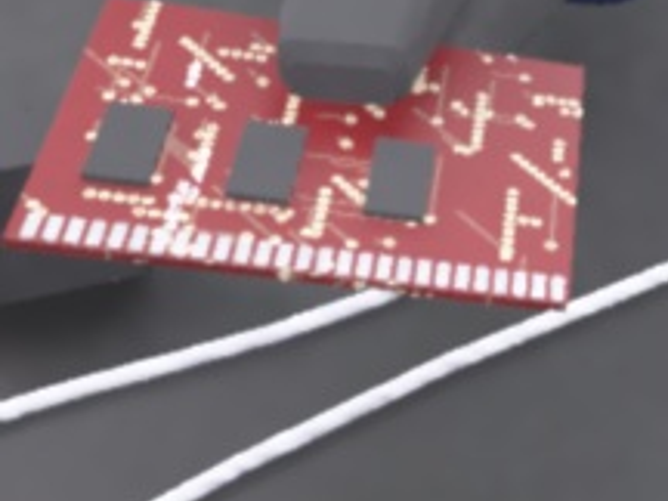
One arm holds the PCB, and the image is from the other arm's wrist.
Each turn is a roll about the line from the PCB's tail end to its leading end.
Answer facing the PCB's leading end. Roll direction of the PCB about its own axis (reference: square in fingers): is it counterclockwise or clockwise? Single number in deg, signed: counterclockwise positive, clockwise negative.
-10
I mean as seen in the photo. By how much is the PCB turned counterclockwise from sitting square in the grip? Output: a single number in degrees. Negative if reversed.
-10
